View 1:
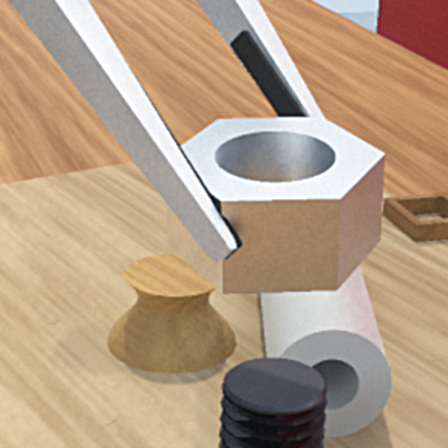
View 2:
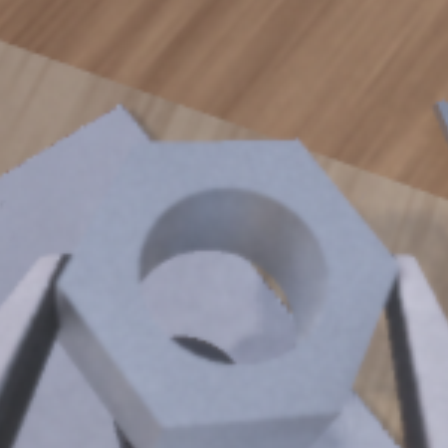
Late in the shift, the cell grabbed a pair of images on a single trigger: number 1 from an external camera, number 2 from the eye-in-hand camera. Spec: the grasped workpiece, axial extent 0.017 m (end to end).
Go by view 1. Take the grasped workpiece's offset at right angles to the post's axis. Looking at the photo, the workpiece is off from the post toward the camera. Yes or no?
Yes
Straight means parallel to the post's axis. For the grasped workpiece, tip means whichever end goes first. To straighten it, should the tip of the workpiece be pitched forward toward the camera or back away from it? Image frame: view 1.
The tip should be pitched forward toward the camera.
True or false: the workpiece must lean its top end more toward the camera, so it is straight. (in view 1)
False
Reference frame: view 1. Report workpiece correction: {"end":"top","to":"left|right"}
{"end":"top","to":"right"}
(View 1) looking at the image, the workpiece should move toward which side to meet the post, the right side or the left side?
the right side
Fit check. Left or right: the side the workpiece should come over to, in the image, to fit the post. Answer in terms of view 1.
Right
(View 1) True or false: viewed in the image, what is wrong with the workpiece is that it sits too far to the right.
False
